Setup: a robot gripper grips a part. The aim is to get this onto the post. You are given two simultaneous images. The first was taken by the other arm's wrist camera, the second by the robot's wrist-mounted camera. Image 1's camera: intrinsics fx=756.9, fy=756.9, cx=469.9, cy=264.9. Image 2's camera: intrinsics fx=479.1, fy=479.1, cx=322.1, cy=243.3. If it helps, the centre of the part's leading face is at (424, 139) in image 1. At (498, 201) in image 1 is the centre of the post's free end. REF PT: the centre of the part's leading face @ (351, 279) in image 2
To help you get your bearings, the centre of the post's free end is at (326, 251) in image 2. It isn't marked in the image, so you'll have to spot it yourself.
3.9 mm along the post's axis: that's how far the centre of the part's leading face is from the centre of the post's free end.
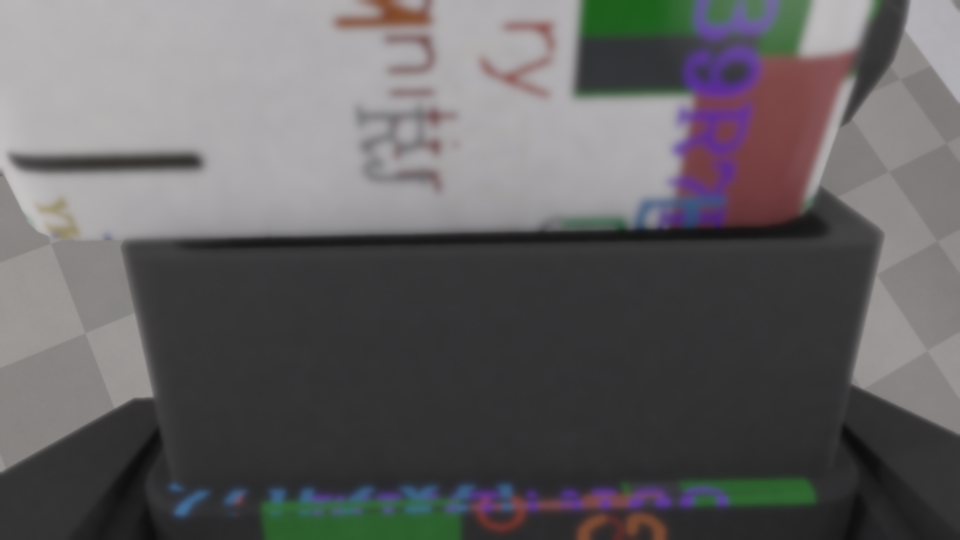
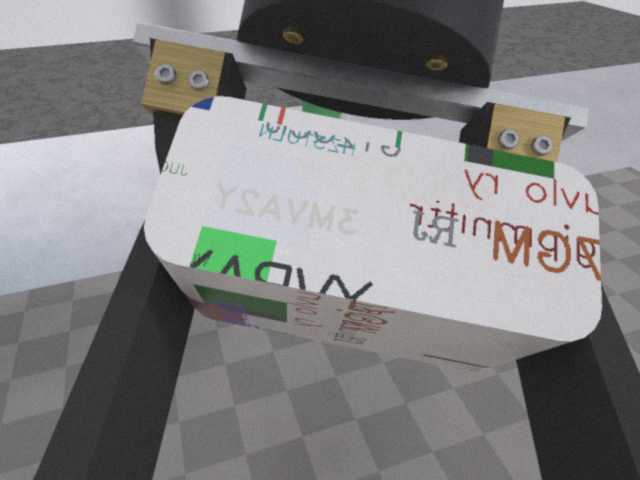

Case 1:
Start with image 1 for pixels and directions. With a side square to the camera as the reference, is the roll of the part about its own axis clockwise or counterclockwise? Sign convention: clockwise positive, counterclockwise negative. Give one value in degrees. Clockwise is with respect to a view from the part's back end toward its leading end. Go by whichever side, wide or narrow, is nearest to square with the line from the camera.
4
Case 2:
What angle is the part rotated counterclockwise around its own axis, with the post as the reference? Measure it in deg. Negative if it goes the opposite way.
0
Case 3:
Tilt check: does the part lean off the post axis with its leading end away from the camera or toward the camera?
away
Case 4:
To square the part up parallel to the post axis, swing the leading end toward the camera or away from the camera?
toward
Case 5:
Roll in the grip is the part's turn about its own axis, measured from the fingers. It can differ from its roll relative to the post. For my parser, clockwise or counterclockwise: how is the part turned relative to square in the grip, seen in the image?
clockwise
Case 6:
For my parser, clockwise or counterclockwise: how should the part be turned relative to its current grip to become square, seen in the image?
counterclockwise
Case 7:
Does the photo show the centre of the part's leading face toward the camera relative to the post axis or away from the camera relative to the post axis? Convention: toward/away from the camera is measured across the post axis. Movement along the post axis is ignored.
away
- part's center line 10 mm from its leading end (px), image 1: (417, 22)
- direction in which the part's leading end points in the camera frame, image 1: [0.02, 0.76, 0.65]
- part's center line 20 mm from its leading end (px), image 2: (368, 240)
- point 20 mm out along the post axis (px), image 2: (327, 241)
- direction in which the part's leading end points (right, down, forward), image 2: [-0.07, 0.37, 0.93]
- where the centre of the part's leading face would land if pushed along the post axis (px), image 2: (350, 279)
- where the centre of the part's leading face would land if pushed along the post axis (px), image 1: (426, 183)
